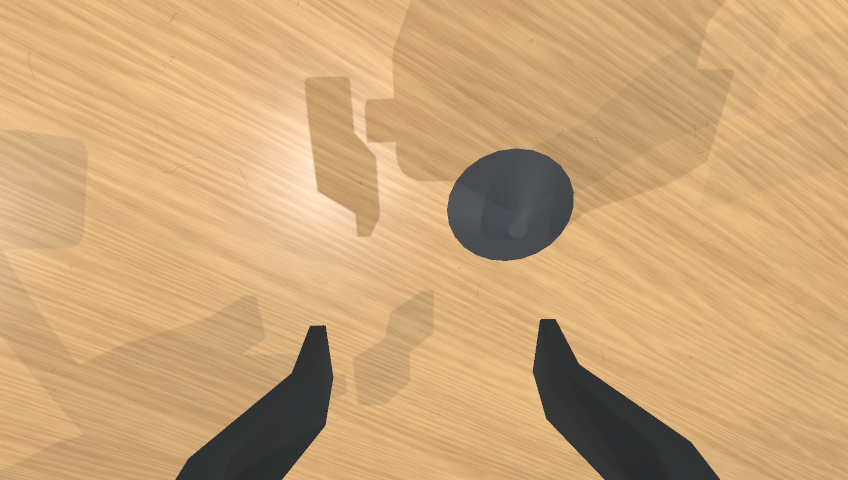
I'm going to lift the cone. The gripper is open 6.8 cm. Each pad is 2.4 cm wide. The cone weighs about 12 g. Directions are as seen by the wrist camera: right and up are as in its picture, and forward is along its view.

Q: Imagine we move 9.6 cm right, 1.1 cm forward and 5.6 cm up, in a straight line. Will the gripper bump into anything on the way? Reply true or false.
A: false
